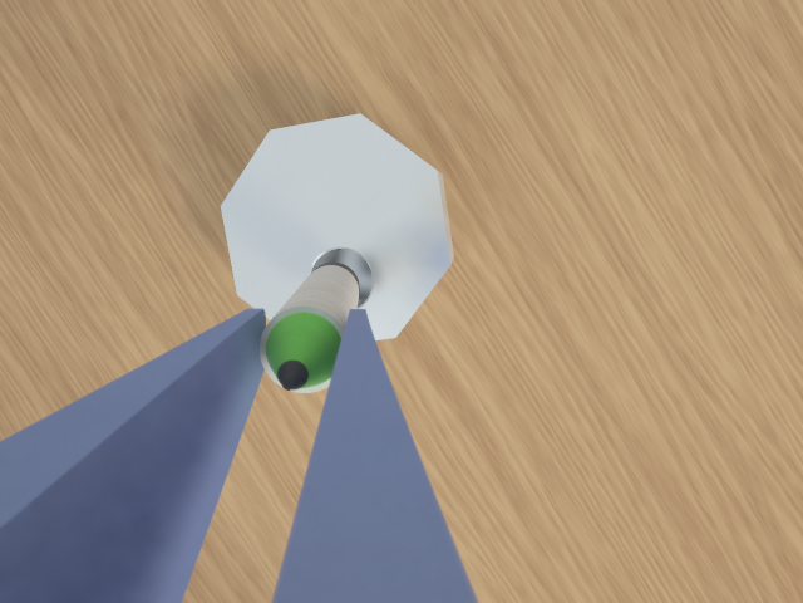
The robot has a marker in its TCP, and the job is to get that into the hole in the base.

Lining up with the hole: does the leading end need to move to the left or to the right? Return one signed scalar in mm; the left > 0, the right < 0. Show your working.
Leading end at (333, 287), hole at (341, 280)
Gap along the axis ≈ 13.1 mm
Pushed straight in, it lands at (341, 283)
Its miss has a component of 0.5 px to the right
Scale that way ≈ 2.63 px/mm
Offset = 0.5 / 2.63 = 0.2 mm
Final answer: 0.2

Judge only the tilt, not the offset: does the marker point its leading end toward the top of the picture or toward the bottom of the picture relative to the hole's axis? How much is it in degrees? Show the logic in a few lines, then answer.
Leading end at (333, 287)
50 mm back along its center line: (321, 314)
If it were straight, that would be at (291, 312)
The difference has a component of 1.5 px toward the bottom of the picture
At about 3.63 px/mm, that's 1.5 / 3.63 = 0.4 mm
Its rear end leans asin(0.4 / 50) = 0° that way
Final answer: 0°

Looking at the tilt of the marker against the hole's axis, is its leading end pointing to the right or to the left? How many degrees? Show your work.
Leading end at (333, 287)
50 mm back along its center line: (321, 314)
If it were straight, that would be at (291, 312)
The difference has a component of 29.3 px to the right
At about 3.58 px/mm, that's 29.3 / 3.58 = 8.2 mm
Its rear end leans asin(8.2 / 50) = 9° that way, so its leading end points to the left
Final answer: 9° left

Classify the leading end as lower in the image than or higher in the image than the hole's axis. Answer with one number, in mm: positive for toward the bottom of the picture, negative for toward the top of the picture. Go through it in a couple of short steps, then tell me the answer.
Leading end at (333, 287), hole at (341, 280)
Gap along the axis ≈ 13.1 mm
Pushed straight in, it lands at (341, 283)
Its miss has a component of 2.4 px toward the bottom of the picture
Scale that way ≈ 2.66 px/mm
Offset = 2.4 / 2.66 = 0.9 mm
Final answer: 0.9

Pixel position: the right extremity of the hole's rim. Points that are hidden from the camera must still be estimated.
(372, 281)

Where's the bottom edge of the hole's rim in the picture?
(341, 312)

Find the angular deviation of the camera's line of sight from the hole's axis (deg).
15

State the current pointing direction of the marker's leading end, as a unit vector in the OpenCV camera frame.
[-0.03, -0.15, 0.99]

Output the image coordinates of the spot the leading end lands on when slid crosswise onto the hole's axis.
(332, 285)
